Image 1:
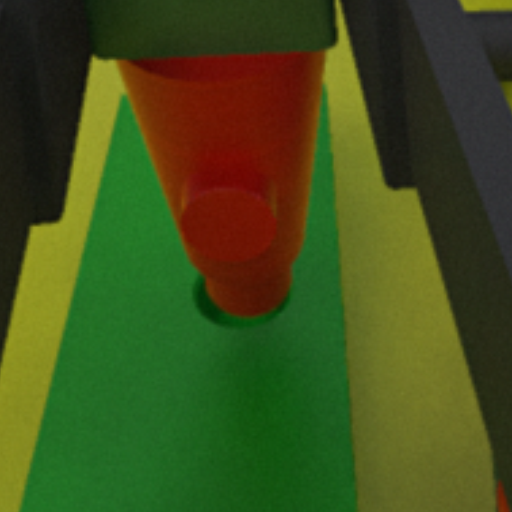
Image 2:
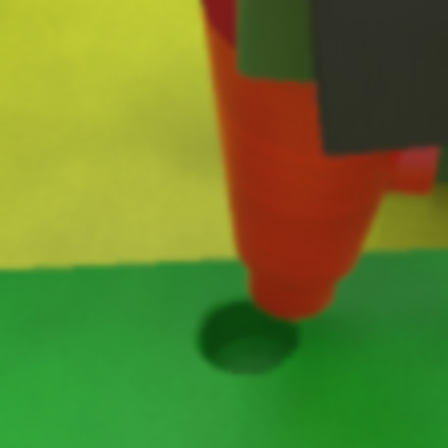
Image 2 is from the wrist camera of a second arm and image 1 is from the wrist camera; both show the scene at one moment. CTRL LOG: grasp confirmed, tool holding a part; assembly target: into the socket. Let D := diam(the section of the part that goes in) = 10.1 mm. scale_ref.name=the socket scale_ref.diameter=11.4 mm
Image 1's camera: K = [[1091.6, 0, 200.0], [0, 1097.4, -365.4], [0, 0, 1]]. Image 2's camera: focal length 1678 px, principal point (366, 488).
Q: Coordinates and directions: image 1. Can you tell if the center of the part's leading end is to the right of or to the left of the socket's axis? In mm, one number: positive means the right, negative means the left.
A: 0.8
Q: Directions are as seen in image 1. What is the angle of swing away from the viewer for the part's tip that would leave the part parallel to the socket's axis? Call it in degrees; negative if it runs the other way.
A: -10
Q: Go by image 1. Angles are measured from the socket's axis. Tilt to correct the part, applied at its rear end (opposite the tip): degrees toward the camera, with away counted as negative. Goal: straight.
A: -10°
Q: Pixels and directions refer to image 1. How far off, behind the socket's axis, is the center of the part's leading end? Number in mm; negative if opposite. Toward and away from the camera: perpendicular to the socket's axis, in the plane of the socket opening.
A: -5.5
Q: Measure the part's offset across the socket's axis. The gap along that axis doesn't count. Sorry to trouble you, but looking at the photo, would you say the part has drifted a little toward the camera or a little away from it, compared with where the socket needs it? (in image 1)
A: toward
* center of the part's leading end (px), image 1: (249, 279)
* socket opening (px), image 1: (243, 288)
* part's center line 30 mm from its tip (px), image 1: (225, 71)
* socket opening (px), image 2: (248, 332)
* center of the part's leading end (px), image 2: (290, 287)
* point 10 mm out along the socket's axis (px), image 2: (239, 273)
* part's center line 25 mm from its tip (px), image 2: (313, 116)
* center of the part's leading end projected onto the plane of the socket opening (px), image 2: (294, 320)
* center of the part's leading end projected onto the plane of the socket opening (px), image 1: (253, 322)
